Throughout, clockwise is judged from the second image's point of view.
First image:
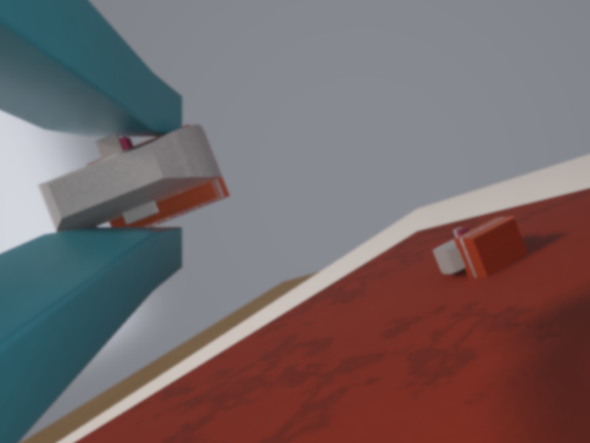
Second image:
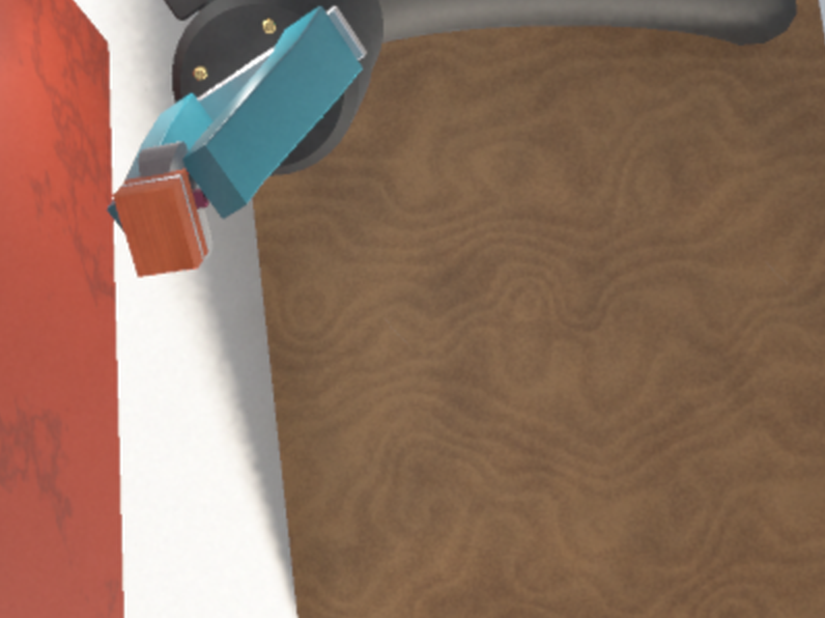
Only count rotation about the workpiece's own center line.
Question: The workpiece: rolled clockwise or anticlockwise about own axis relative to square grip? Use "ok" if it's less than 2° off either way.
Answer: Clockwise
